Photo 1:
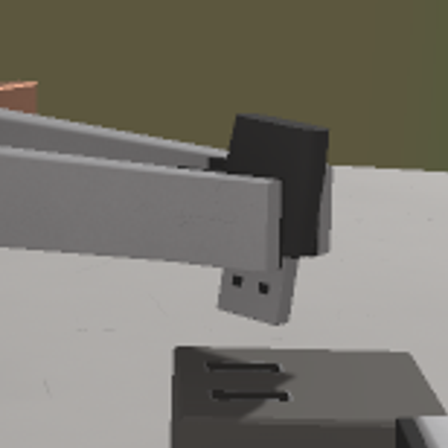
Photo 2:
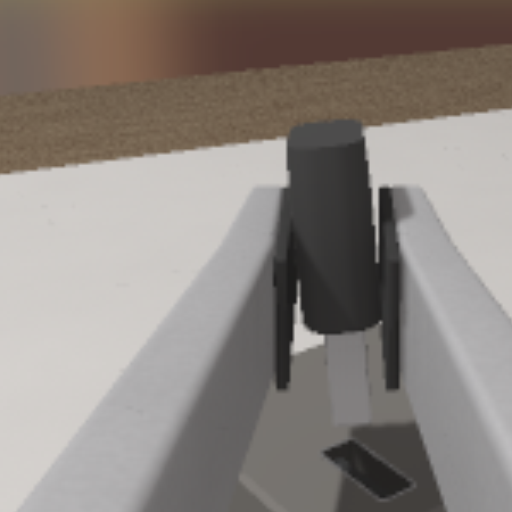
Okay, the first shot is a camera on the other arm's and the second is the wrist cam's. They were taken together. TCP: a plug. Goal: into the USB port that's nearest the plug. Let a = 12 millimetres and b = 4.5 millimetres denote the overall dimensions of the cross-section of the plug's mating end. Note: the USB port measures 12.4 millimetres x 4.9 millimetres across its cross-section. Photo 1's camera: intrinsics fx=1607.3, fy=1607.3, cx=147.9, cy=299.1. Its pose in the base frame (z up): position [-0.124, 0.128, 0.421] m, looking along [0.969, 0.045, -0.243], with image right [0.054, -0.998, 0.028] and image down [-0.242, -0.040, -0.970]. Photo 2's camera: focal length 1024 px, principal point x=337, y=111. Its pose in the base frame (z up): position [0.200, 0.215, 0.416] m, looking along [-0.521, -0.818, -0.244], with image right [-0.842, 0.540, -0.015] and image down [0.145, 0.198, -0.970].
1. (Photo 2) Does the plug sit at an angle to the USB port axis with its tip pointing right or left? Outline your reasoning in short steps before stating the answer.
Tip at x=352, y=402
30 mm back along its center line: x=328, y=160
If it were straight, that would be at x=349, y=164
The difference has a component of 21.0 px left
At about 8.74 px/mm, that's 21.0 / 8.74 = 2.4 mm
Its tail end leans asin(2.4 / 30) = 5° that way, so its tip points right
Answer: right

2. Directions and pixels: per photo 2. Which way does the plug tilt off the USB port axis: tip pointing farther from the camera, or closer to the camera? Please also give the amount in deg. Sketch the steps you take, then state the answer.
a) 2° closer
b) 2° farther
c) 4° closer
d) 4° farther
If it were straight, the plug would be seen about 60° from end-on
It's seen about 64° from end-on
Its tail end leans 64 - 60 = 4° farther from the camera, so its tip points closer to the camera
Answer: c

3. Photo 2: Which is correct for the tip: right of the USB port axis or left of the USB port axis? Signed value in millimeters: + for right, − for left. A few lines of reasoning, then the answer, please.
Tip at x=352, y=402, USB port at x=366, y=468
Gap along the axis ≈ 8.8 mm
Pushed straight in, it lands at x=353, y=467
Its miss has a component of 13.3 px left
Scale that way ≈ 8.17 px/mm
Offset = 13.3 / 8.17 = 1.6 mm
Answer: -1.6

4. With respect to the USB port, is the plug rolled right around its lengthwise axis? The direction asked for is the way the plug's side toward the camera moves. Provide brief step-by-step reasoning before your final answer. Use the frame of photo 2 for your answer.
Across its tip, its midline runs from x=333, y=404 to x=370, y=401
Matched to the USB port, that would run from x=337, y=409 to x=366, y=396
So it's rolled about 36° left
Answer: no
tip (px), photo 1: x=252, y=316
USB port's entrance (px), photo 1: x=243, y=367
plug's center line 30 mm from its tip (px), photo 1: x=279, y=141
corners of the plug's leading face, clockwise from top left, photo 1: x=215, y=308, x=230, y=306, x=289, y=323, x=275, y=326
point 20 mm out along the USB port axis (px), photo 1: x=248, y=252
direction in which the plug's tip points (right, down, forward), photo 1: [-0.14, 0.97, 0.22]
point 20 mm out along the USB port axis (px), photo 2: x=364, y=317
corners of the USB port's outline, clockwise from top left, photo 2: x=320, y=452, x=351, y=439, x=414, y=485, x=382, y=500
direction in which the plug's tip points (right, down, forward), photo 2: [0.09, 0.98, 0.17]
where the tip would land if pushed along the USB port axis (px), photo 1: x=250, y=365
